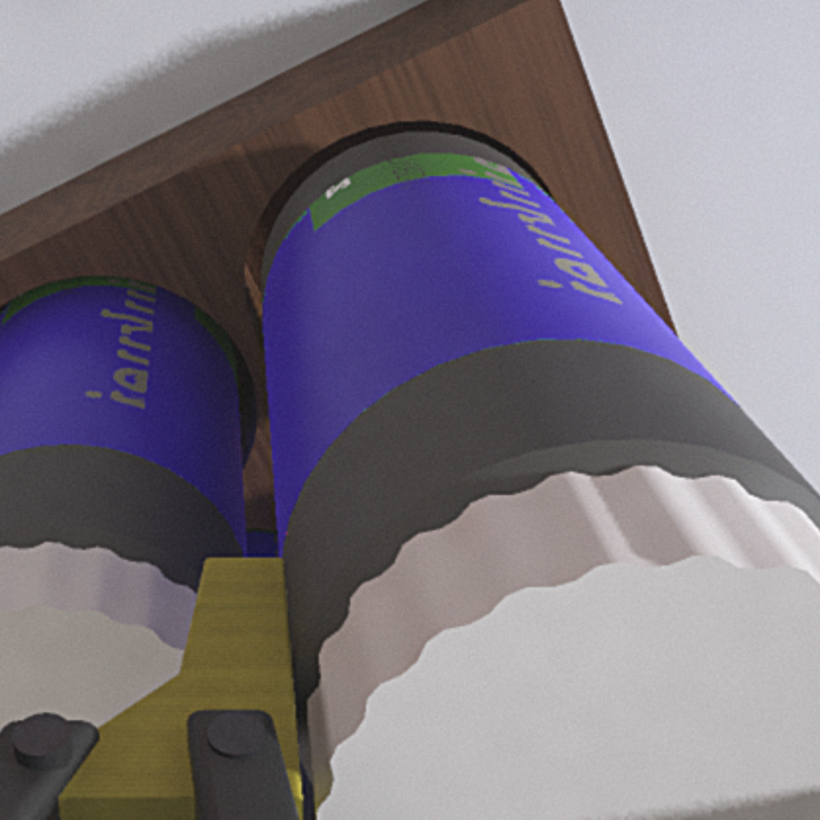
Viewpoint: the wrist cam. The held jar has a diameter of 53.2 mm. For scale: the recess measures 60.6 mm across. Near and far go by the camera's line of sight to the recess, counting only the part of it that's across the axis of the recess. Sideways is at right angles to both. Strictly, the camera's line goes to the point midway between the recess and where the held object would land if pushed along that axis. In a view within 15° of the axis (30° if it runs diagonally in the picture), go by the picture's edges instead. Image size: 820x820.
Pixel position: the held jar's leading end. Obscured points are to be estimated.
x=410, y=277
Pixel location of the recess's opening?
x=405, y=280
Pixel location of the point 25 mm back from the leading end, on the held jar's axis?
x=434, y=334
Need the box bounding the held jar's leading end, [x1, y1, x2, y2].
[272, 141, 549, 400]
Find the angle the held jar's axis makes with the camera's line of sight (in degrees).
23
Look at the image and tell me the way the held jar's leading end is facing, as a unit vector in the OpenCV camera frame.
[0.00, -0.42, 0.91]
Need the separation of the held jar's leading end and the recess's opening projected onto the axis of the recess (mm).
9.8
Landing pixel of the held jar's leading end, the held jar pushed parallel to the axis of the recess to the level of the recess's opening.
x=401, y=257
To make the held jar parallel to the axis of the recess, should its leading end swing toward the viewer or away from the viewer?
Toward
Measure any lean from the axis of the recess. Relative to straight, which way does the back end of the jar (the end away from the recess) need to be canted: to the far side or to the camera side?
Far side
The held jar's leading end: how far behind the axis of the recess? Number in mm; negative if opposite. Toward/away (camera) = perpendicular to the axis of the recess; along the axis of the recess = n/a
-4.7
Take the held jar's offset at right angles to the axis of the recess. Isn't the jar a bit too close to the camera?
Yes
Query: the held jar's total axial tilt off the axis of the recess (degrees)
2
